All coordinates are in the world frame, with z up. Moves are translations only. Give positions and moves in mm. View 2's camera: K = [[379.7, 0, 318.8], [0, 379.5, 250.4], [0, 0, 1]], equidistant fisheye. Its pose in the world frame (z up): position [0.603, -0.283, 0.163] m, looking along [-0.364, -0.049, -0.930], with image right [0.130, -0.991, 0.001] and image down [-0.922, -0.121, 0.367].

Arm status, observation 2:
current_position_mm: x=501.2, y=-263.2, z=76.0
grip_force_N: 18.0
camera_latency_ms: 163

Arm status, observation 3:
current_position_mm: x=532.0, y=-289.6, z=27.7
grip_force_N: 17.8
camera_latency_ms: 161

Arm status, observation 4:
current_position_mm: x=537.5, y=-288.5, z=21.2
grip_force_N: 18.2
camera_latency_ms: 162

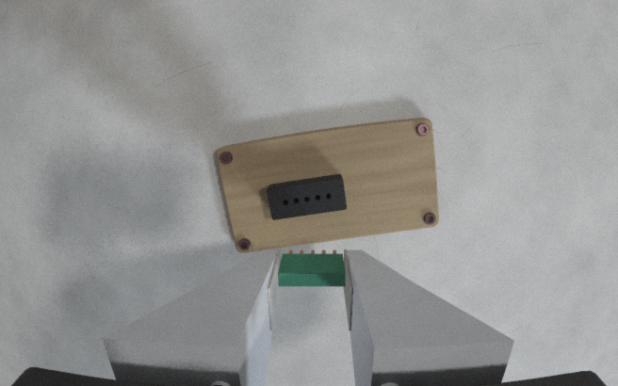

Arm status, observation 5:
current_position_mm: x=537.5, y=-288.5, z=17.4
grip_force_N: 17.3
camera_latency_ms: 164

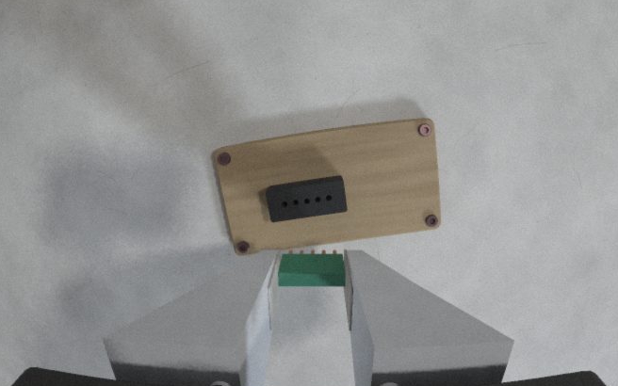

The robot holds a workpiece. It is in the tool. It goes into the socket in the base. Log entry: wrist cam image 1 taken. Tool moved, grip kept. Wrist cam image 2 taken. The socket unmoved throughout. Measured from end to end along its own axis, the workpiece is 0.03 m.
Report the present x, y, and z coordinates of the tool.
x=537.5, y=-288.5, z=17.4

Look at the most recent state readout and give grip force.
17.3 N

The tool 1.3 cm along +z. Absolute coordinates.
x=537.5, y=-288.5, z=30.4

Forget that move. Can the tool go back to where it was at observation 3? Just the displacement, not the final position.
x=-5.5, y=-1.1, z=10.3
